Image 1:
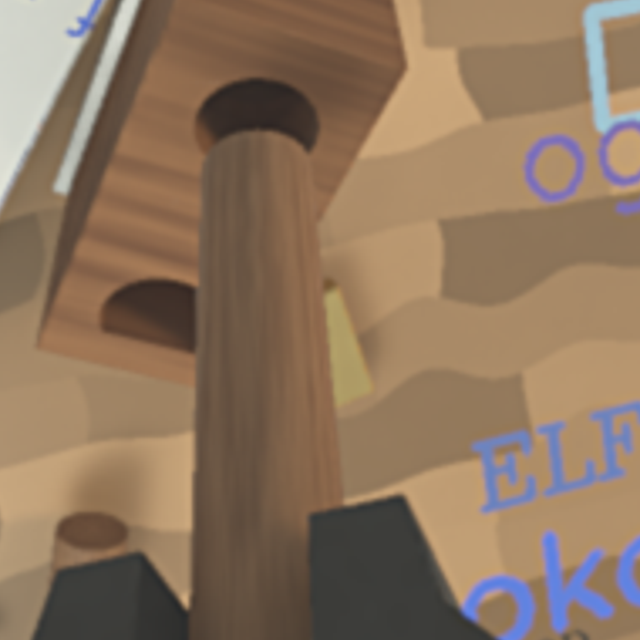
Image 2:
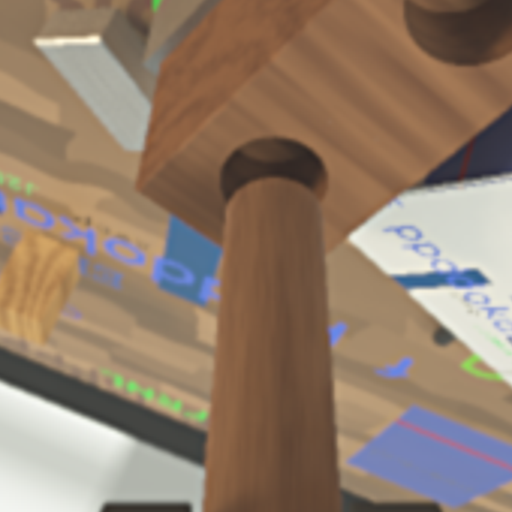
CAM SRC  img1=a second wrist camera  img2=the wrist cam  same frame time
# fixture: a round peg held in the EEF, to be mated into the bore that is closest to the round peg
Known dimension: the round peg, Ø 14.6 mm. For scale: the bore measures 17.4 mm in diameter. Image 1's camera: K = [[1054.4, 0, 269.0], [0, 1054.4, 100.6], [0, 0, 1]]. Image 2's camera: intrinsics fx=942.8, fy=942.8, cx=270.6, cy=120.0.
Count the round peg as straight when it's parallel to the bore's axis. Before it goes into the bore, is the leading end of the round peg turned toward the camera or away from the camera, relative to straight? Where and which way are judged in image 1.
toward
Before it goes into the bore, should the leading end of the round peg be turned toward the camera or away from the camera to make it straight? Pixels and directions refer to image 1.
away
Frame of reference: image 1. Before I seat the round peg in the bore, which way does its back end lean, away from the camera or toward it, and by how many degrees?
Away from the camera, by 2 degrees.
